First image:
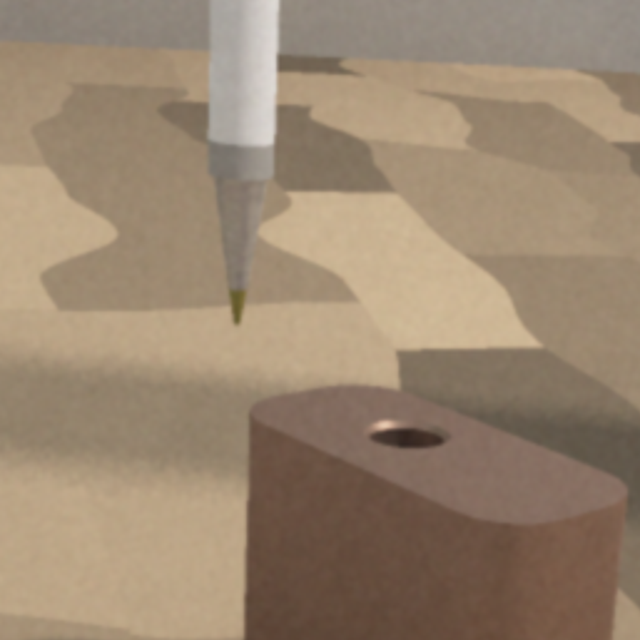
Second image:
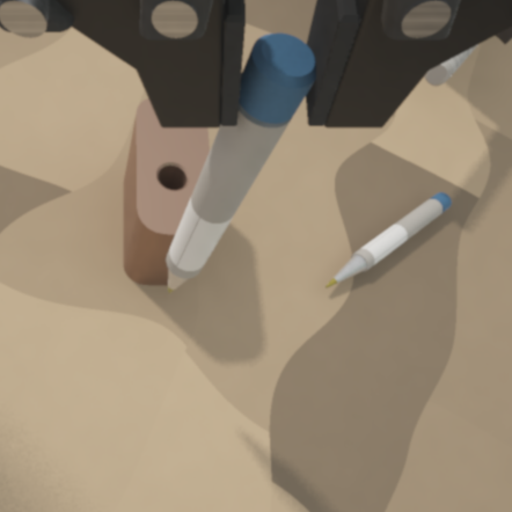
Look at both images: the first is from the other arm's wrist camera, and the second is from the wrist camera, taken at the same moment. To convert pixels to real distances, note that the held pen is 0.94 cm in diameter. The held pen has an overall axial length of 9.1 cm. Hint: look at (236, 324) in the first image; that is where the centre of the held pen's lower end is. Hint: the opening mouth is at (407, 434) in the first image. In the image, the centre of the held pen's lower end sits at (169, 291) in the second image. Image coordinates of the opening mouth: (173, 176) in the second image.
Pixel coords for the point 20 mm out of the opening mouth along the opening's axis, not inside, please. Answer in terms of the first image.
(415, 288)
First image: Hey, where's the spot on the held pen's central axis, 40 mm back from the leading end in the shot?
(243, 50)
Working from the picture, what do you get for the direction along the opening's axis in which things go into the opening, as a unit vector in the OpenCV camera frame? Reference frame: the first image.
[-0.09, 0.93, 0.35]
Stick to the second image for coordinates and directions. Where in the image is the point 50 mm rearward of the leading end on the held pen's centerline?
(211, 208)
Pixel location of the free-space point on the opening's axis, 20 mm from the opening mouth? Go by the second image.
(185, 139)
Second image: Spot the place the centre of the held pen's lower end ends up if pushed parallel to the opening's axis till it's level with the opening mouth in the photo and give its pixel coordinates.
(167, 296)
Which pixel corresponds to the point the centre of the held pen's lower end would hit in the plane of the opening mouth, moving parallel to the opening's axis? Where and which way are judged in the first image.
(236, 350)
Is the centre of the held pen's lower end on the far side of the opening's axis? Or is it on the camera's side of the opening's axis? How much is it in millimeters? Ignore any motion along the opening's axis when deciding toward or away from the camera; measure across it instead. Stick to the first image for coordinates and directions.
Far side, 36 mm
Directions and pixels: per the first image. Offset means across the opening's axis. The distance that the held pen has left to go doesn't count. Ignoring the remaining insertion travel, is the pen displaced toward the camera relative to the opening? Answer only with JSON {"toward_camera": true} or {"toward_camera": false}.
{"toward_camera": false}
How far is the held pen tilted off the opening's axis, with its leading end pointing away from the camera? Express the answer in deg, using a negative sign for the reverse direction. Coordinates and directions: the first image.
-1
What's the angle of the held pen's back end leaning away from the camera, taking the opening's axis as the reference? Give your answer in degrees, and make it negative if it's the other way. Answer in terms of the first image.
1
